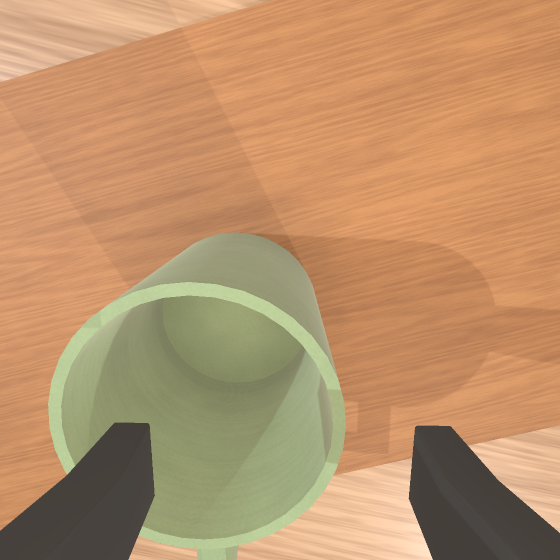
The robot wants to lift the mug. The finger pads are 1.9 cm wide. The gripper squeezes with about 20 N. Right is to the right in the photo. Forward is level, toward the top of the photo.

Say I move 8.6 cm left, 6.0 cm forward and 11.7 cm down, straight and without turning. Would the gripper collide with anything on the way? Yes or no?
Yes
